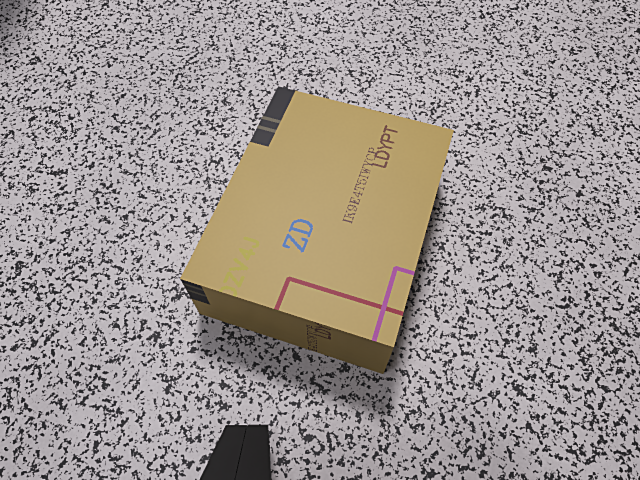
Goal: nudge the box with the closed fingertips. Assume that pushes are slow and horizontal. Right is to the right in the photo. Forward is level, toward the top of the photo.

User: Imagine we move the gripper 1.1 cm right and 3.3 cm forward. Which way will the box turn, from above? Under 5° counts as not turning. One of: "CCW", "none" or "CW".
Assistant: none

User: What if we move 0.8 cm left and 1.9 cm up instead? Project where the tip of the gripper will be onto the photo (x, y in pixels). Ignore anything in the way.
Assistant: (200, 425)

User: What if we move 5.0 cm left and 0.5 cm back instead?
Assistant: (36, 461)

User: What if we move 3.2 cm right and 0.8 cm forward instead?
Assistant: (379, 404)
